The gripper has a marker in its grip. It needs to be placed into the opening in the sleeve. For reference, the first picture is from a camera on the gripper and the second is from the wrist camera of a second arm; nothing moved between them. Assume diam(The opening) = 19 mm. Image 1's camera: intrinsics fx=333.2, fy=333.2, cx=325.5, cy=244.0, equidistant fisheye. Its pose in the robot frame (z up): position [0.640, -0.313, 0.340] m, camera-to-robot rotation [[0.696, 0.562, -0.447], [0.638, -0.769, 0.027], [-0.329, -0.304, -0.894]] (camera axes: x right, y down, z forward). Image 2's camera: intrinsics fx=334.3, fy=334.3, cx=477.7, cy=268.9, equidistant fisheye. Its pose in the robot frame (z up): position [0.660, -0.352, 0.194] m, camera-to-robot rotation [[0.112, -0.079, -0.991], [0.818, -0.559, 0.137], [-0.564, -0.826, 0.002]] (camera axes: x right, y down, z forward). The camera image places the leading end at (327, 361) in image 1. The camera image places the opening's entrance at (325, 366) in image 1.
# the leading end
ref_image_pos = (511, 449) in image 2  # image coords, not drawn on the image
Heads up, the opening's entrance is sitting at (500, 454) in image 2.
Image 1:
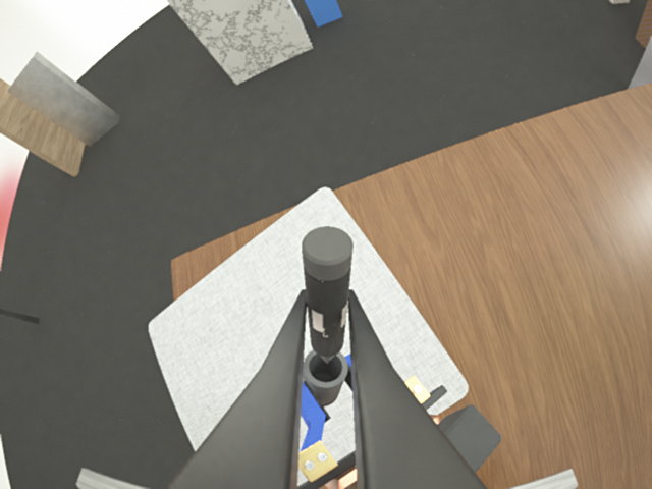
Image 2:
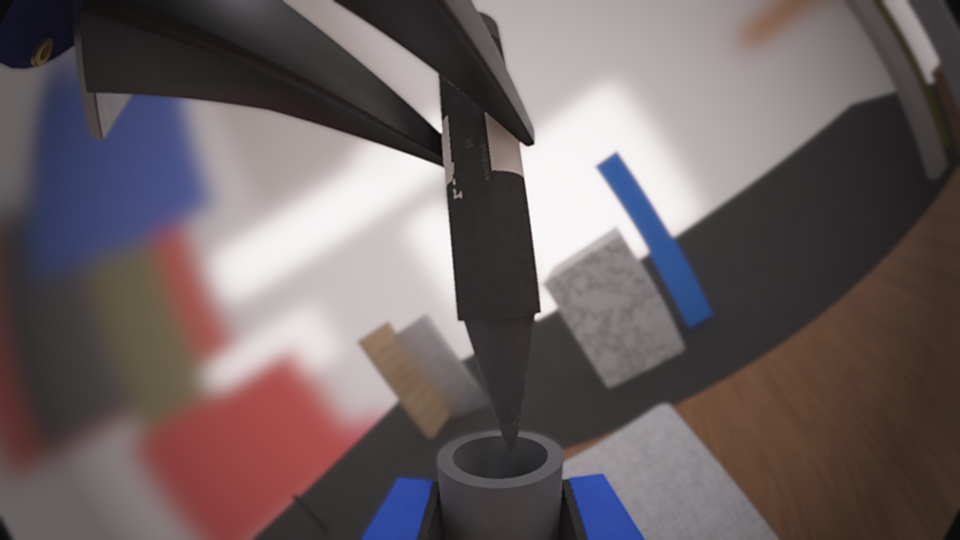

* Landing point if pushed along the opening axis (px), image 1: (327, 362)

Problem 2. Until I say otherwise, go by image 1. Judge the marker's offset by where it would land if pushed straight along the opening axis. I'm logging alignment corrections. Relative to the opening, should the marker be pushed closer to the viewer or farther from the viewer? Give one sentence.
It should be pushed closer to the viewer.
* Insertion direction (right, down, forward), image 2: [0.04, 1.00, -0.07]
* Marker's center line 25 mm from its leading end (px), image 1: (327, 343)
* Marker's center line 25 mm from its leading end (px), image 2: (500, 330)

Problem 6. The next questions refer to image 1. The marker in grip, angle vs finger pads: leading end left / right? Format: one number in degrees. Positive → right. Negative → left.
0
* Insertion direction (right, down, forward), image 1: [-0.07, 0.66, 0.74]
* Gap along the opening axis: 0.2 mm

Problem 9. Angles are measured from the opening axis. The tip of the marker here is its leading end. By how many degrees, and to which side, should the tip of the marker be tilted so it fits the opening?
4° to the left

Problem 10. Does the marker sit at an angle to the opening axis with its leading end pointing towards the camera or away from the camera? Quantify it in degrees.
1° away
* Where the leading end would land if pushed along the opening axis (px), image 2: (511, 450)
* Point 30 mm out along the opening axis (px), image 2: (496, 306)
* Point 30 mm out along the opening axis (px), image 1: (330, 344)
